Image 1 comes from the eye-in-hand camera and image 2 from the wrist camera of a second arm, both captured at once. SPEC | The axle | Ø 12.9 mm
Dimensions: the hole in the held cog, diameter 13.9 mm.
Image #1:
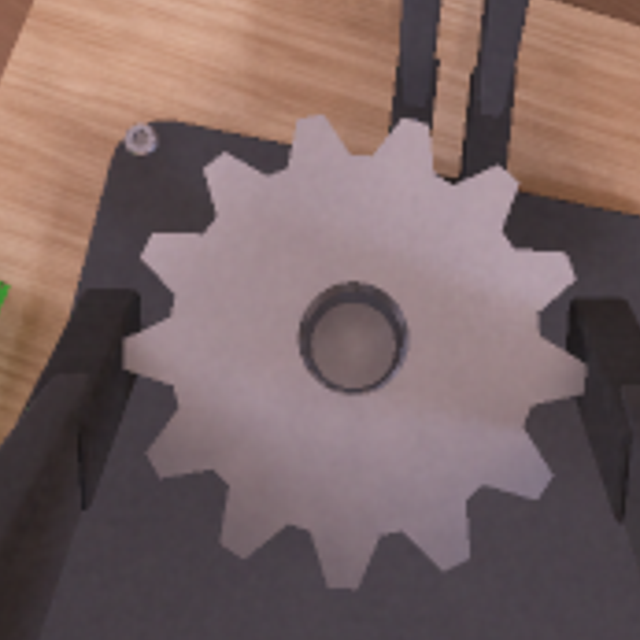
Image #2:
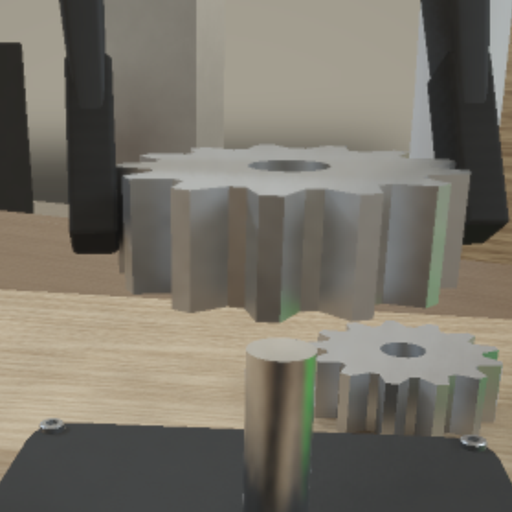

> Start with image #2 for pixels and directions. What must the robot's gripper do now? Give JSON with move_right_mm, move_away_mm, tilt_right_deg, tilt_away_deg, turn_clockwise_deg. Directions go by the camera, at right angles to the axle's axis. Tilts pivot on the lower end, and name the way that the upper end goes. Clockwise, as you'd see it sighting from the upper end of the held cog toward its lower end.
{"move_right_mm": -0.1, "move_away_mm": 0.3, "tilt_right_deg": 0, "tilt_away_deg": 0, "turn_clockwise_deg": 0}
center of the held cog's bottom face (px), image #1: (353, 341)
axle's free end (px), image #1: (353, 345)
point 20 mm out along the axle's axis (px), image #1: (353, 342)
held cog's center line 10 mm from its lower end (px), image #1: (353, 339)
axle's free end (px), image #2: (281, 349)
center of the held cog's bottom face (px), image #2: (284, 272)
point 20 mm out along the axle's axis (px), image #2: (285, 239)
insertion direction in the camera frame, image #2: [0.01, 0.92, 0.38]
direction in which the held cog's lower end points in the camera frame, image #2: [0.01, 0.92, 0.38]
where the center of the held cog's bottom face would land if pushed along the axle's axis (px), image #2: (281, 349)
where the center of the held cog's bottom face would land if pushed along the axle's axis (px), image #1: (353, 343)

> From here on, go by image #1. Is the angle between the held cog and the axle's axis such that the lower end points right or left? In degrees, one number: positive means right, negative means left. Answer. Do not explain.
0
